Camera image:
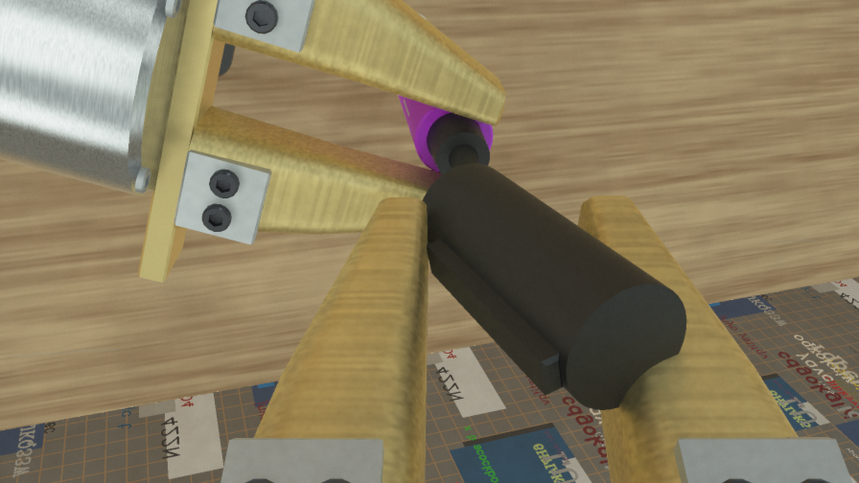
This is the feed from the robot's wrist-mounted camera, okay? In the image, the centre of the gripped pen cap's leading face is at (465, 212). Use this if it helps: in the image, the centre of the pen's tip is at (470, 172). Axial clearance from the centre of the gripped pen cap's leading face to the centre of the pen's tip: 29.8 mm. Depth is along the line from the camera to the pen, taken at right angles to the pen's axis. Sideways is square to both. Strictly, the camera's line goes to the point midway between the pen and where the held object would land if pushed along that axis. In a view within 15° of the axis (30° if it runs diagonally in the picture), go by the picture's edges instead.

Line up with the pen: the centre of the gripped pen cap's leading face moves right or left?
Right

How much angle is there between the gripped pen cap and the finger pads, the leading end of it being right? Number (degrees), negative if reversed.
-25

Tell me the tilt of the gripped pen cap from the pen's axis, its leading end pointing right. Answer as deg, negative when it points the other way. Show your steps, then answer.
Leading end at (465, 212)
30 mm back along its center line: (565, 296)
If it were straight, that would be at (505, 310)
The difference has a component of 61.1 px right
At about 7.61 px/mm, that's 61.1 / 7.61 = 8.0 mm
Its tail end leans asin(8.0 / 30) = 15° that way, so its leading end points left
So: -15

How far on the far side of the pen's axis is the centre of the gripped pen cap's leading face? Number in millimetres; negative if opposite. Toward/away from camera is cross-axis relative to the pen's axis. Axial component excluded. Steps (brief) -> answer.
Leading end at (465, 212), pen at (470, 172)
Gap along the axis ≈ 29.8 mm
Pushed straight on, it lands at (439, 148)
Its miss has a component of 34.4 px to the near side
Scale that way ≈ 4.52 px/mm
Offset = 34.4 / 4.52 = 7.6 mm
So: -7.6
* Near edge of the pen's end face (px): (466, 164)
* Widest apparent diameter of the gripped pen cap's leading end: 104 px
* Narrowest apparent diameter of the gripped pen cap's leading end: 84 px
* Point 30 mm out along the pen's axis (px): (502, 239)
